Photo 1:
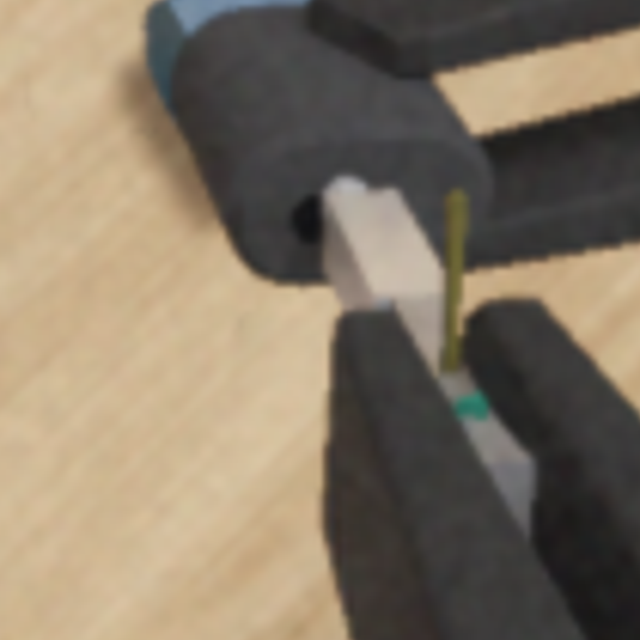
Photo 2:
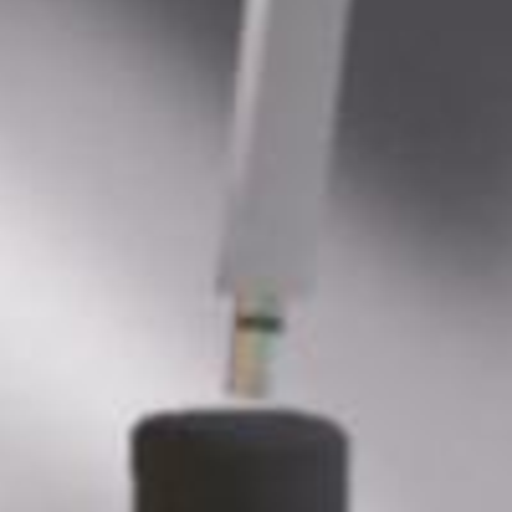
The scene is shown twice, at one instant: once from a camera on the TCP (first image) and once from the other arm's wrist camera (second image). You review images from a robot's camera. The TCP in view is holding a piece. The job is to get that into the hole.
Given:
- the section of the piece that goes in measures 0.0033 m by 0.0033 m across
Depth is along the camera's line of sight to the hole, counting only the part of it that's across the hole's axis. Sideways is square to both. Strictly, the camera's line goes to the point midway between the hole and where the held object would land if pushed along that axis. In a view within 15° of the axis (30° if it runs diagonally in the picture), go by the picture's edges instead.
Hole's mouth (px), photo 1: (315, 219)
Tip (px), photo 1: (345, 201)
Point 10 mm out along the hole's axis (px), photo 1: (346, 280)
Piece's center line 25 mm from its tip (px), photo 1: (403, 317)
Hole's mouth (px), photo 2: (217, 413)
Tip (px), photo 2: (249, 398)
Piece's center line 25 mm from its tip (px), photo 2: (294, 27)
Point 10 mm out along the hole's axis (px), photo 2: (218, 268)
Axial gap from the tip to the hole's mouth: 1 mm
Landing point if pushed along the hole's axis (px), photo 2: (249, 414)
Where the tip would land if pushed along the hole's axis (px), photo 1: (341, 195)
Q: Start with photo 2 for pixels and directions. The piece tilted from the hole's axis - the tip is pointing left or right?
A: Left
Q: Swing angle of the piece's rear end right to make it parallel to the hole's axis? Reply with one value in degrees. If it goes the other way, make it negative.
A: -6
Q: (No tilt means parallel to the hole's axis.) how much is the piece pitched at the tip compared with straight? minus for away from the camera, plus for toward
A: +7°
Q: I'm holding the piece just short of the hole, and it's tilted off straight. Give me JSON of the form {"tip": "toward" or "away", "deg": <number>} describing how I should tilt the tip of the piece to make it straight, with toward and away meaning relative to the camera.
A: {"tip": "away", "deg": 7}
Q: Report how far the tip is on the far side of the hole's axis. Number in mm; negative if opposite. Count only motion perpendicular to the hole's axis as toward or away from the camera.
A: -1
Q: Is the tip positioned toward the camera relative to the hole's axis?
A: Yes
